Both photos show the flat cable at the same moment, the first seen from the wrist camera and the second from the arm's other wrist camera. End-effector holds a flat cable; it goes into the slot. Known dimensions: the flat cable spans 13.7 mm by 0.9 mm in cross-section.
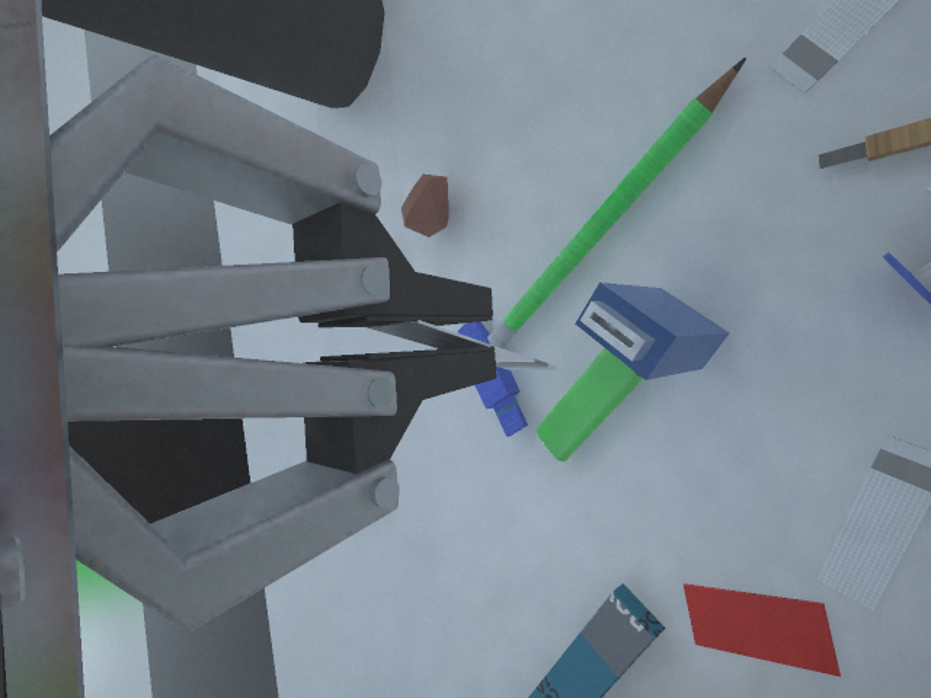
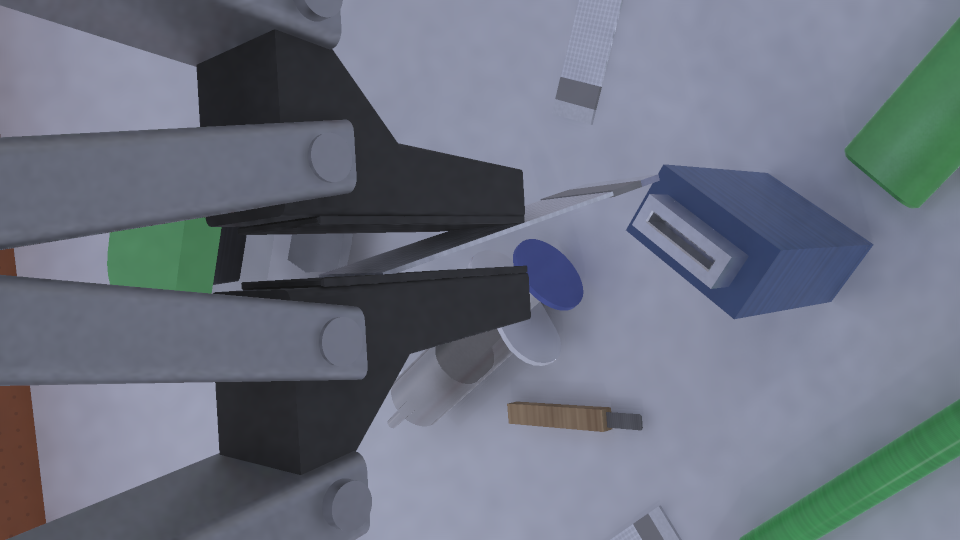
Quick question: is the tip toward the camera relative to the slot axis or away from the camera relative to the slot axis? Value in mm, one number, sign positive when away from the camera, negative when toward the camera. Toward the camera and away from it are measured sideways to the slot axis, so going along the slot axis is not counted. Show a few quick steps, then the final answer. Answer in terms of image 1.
Image 1: tip at (532, 368), slot at (611, 330)
Image 2: tip at (621, 182), slot at (679, 240)
Let g be the gap along the axis, d the offset away from image 1's camera, and s the offset downward in image 1
s ≈ 8.3 mm
In image 1 it looks 19.1 mm out along the axis: 0.48 g + 0.87 d - 0.05 s = 19.1
In image 2 it looks 8.0 mm out along the axis: 0.52 g - 0.85 d + 0.05 s = 8.0
Solving: g = 26.9 mm, d = 7.6 mm
Answer: 7.6
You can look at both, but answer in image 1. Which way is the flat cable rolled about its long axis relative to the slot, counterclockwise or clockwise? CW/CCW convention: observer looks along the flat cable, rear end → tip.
counterclockwise
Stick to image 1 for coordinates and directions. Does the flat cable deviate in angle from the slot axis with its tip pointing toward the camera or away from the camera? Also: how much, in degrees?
away, 6 deg
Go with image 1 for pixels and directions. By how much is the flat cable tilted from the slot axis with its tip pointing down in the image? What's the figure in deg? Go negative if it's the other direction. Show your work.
Tip at (532, 368)
30 mm back along its center line: (454, 343)
If it were straight, that would be at (443, 378)
The difference has a component of 34.1 px up in the image
At about 4.88 px/mm, that's 34.1 / 4.88 = 7.0 mm
Its rear end leans asin(7.0 / 30) = 13° that way, so its tip points down in the image
Answer: 13
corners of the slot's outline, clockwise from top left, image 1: (593, 312), (633, 342), (629, 348), (589, 318)
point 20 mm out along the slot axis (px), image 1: (570, 331)
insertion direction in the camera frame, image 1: [0.71, -0.05, 0.71]
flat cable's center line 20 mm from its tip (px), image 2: (524, 215)
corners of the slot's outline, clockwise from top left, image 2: (652, 212), (713, 260), (707, 269), (647, 221)
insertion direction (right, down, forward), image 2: [0.71, -0.05, 0.71]
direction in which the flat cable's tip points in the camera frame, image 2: [0.74, -0.28, 0.62]
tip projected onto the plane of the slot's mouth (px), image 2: (714, 187)
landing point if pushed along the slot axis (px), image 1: (589, 361)
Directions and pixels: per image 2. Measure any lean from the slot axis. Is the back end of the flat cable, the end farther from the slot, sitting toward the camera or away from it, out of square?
Away from it
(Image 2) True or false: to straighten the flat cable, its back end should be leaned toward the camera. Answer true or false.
true
